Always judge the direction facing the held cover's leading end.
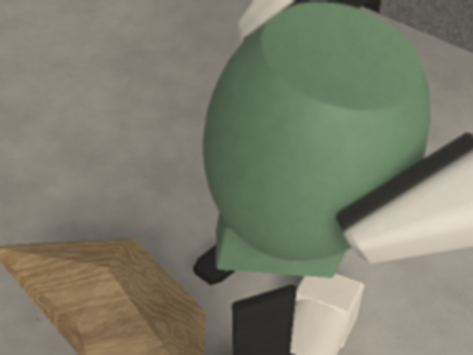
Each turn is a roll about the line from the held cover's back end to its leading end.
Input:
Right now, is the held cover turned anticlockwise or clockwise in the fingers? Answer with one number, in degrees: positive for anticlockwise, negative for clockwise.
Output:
+20

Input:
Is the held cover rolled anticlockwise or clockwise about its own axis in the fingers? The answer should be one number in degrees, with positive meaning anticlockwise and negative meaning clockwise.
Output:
+20
